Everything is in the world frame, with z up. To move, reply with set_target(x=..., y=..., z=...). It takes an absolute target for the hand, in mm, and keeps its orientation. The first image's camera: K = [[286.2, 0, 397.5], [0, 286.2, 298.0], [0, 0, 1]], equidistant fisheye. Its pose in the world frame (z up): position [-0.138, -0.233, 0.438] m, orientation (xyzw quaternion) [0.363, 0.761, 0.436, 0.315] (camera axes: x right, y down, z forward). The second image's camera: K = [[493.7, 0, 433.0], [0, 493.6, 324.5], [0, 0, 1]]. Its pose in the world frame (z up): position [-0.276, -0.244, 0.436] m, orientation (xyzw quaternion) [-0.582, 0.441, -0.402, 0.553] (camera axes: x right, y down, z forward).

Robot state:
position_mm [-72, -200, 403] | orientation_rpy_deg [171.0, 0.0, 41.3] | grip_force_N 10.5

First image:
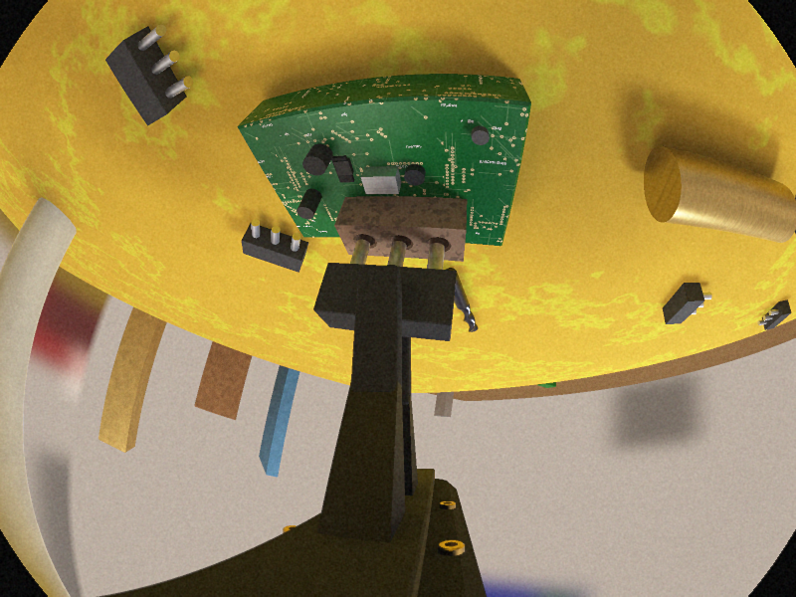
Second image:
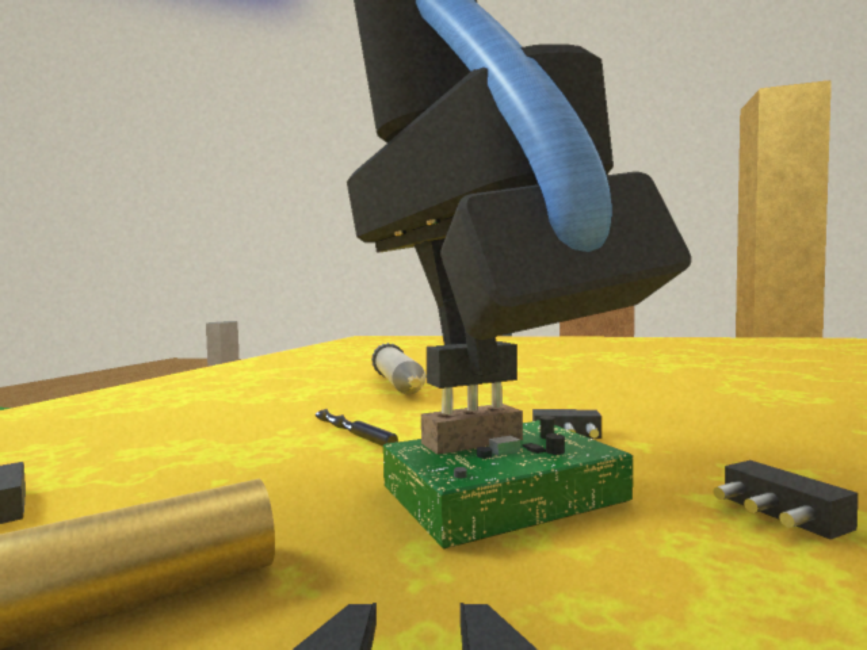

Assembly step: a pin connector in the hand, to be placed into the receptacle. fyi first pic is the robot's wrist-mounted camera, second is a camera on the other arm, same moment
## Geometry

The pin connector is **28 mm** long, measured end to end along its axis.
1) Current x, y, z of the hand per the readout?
[-72, -200, 403]
